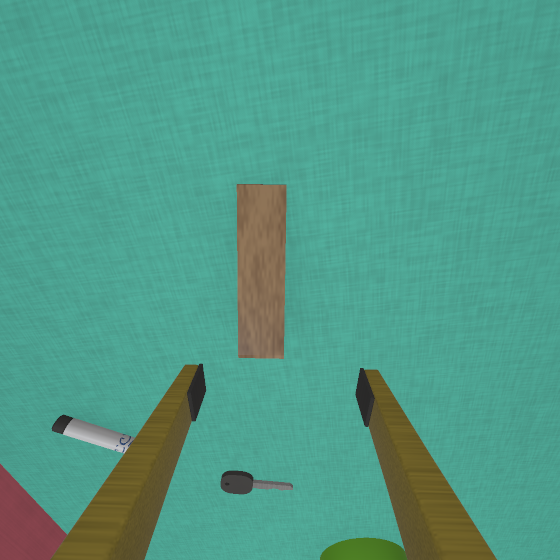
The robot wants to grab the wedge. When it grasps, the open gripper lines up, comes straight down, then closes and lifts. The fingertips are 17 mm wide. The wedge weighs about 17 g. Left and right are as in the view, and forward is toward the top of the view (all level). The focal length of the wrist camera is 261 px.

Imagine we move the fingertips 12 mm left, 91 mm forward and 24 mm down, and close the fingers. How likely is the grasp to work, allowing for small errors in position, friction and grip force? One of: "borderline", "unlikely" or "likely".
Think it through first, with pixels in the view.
Open fingertips: (166, 163) and (341, 166)
Their height above the table: 16 mm
Way in: clear.
Between the pads: nothing. They close 13 mm short of it.
Answer: unlikely

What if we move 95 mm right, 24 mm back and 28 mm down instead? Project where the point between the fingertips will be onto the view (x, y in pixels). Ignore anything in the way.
(441, 376)
